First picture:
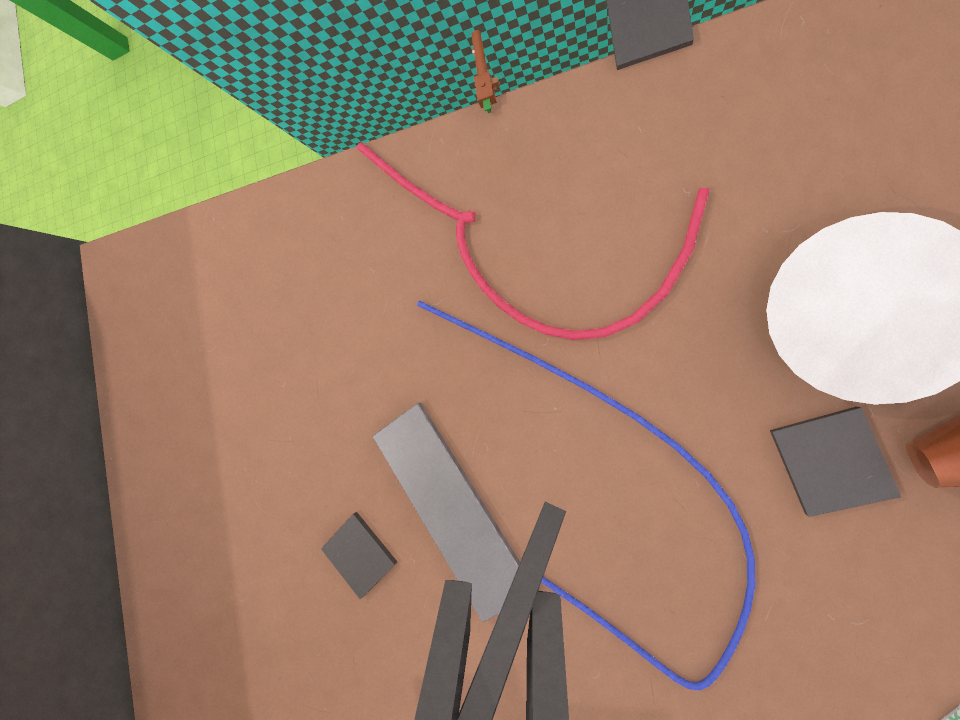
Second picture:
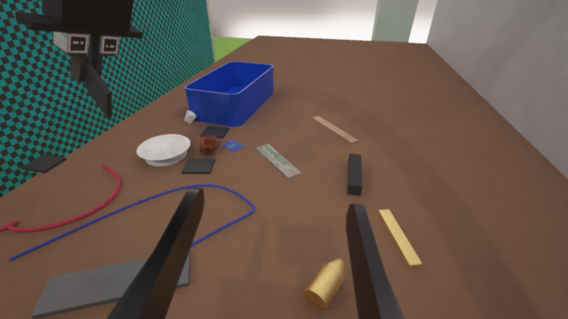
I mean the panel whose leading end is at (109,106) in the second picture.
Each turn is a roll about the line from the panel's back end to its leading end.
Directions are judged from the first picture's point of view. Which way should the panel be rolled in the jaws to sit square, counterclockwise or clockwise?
Counterclockwise

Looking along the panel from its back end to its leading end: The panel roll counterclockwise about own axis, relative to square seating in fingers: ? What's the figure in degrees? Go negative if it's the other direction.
-19

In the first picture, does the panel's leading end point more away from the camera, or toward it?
Away

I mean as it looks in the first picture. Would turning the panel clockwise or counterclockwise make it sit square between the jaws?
Counterclockwise
